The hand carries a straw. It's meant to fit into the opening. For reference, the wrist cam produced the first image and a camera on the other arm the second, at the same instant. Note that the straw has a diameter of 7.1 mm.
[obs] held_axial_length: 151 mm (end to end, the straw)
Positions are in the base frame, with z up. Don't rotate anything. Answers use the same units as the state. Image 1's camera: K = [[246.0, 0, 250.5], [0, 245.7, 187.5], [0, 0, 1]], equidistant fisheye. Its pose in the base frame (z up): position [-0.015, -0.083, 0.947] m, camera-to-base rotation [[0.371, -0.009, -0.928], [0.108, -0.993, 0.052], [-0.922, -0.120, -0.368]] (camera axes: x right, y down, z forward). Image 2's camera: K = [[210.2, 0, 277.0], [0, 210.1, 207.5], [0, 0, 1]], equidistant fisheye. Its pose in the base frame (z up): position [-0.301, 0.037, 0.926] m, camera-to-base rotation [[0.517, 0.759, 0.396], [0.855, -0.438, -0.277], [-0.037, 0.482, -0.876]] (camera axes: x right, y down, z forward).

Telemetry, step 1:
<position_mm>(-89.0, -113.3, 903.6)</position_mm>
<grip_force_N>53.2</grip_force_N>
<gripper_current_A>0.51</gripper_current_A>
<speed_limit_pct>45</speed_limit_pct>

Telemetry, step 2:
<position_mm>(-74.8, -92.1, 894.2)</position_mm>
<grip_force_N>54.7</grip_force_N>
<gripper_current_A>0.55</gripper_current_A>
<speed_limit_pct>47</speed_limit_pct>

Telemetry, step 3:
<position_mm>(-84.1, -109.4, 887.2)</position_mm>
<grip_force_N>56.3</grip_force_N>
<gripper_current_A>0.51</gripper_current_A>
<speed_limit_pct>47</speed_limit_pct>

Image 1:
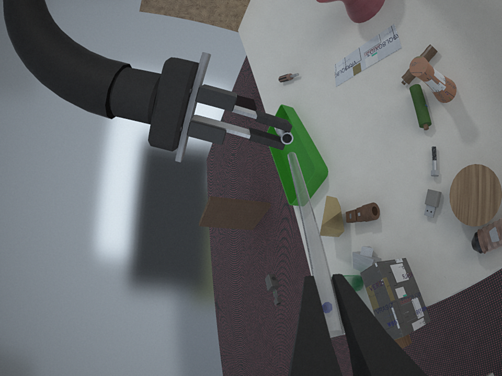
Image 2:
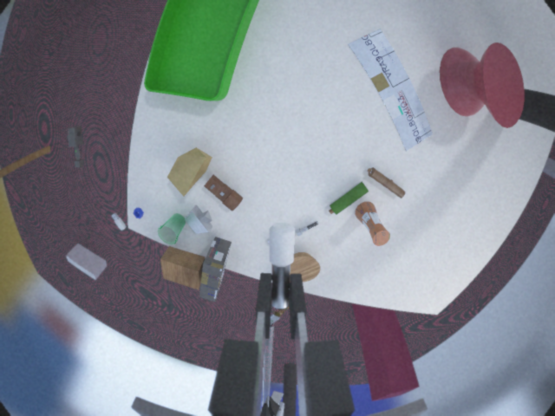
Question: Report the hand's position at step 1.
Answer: (-89.0, -113.3, 903.6)
